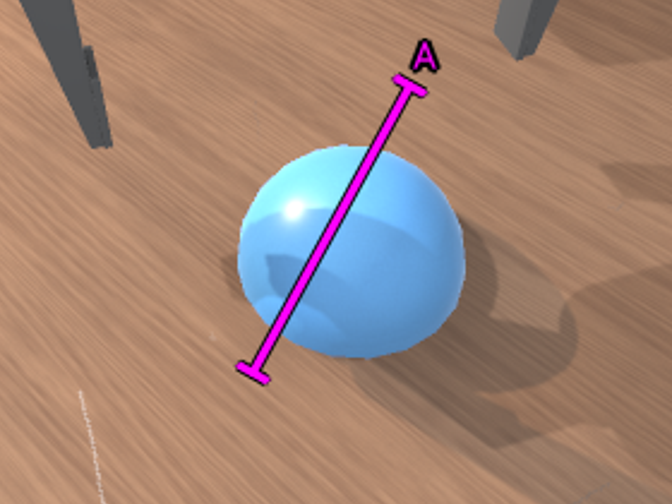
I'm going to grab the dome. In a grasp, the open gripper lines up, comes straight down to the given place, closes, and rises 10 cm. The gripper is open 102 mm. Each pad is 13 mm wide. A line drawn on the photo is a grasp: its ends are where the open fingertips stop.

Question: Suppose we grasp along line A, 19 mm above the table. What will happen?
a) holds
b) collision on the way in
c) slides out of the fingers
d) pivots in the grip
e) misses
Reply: c
